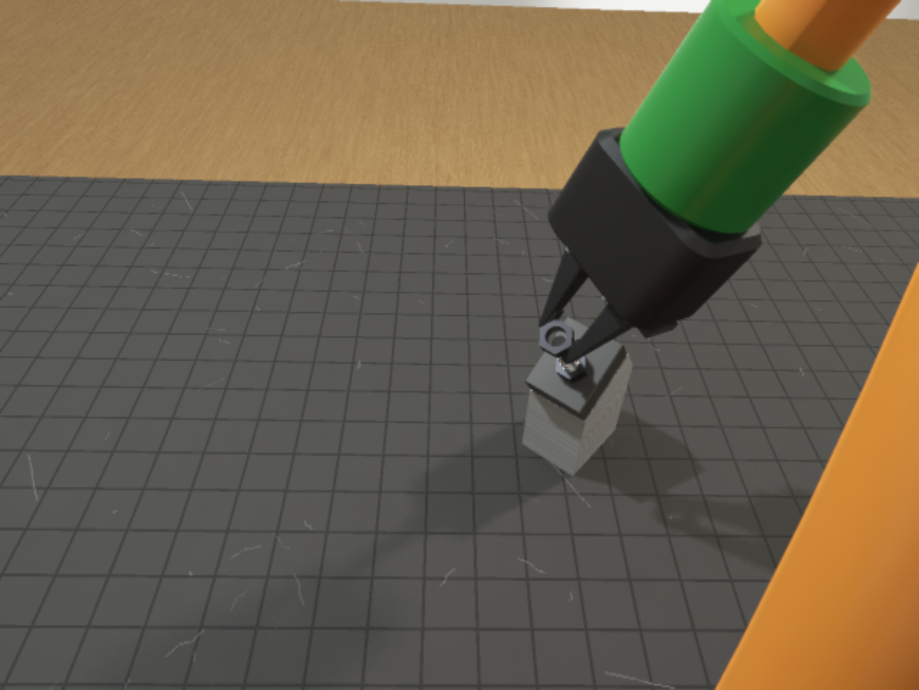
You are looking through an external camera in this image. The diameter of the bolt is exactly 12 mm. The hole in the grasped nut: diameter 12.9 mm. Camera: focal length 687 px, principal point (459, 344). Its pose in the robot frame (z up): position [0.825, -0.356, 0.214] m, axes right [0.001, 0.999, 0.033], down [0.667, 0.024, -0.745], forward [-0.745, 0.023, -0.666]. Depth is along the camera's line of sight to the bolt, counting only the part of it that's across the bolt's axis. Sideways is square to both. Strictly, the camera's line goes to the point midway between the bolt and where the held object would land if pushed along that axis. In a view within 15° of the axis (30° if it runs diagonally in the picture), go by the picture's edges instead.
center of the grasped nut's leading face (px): (558, 341)
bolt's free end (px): (559, 343)
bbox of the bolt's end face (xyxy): [550, 335, 568, 352]
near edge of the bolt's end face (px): (563, 351)
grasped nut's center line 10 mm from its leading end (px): (555, 336)
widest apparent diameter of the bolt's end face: 19 px
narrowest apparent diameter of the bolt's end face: 17 px
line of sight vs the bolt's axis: 24°
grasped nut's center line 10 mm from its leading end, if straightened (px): (554, 335)
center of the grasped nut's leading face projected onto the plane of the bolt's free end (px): (559, 343)
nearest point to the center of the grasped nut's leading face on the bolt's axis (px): (557, 341)
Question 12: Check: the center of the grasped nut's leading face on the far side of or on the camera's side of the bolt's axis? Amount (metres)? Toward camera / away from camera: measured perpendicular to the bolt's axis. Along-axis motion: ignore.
0.0000 m
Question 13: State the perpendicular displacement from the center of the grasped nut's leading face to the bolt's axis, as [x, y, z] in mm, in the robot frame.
[0.1, -0.2, -0.1]
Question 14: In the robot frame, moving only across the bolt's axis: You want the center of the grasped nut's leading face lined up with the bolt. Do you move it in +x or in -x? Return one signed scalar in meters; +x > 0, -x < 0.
0.0001
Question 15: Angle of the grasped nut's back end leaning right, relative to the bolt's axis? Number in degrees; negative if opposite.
1
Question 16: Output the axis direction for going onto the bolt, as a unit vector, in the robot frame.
[-0.42, 0.36, -0.83]
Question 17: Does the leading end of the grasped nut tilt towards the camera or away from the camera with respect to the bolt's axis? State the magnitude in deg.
away, 5°
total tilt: 5°
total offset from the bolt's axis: 0.0003 m
